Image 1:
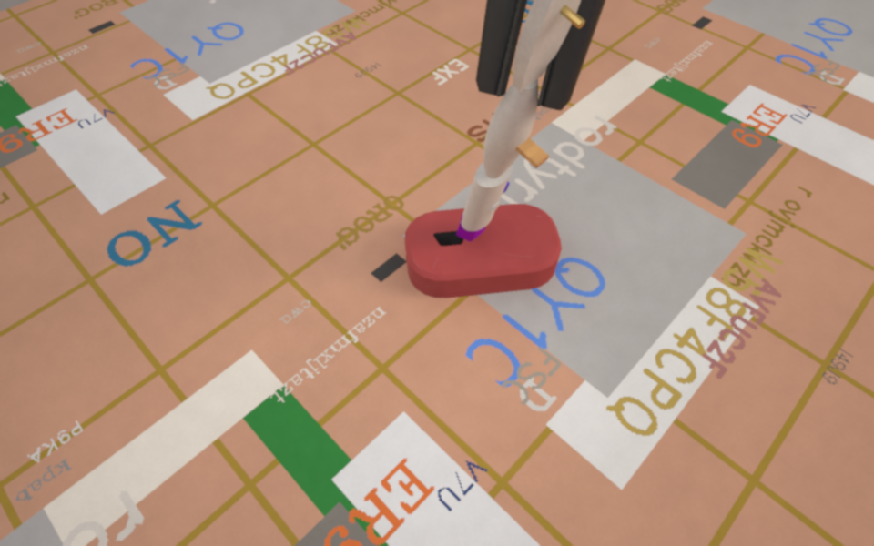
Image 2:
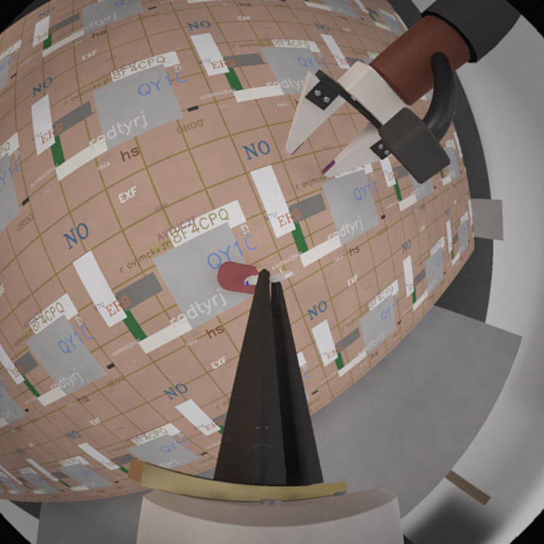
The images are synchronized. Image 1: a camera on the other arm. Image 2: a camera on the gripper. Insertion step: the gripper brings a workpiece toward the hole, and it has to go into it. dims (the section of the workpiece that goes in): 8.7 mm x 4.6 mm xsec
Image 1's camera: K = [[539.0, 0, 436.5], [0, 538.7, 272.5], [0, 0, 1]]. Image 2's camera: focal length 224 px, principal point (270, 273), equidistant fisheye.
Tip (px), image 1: (472, 231)
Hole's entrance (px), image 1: (450, 238)
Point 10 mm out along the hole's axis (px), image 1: (450, 214)
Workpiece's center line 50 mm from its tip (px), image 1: (513, 118)
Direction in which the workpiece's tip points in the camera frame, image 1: [-0.10, 0.37, 0.92]
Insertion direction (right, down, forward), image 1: [0.00, 0.58, 0.81]
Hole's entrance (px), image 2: (252, 281)
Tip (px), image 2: (247, 281)
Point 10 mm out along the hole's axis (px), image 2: (256, 284)
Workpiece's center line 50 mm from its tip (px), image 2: (266, 278)
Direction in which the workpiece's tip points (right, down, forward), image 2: [-0.37, 0.07, 0.93]
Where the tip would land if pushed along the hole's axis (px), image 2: (246, 280)
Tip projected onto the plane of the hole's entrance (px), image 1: (471, 236)

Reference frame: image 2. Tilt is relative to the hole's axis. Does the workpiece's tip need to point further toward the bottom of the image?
No

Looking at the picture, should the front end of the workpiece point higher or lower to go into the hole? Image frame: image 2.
higher

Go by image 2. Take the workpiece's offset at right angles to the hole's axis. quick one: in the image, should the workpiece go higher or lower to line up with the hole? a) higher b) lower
b

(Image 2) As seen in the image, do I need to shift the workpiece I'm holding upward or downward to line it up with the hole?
downward

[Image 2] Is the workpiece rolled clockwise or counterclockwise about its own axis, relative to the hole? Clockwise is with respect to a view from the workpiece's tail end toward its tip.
Counterclockwise

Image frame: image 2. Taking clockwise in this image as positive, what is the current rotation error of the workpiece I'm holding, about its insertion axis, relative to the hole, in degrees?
-37°

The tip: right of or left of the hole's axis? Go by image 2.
Left
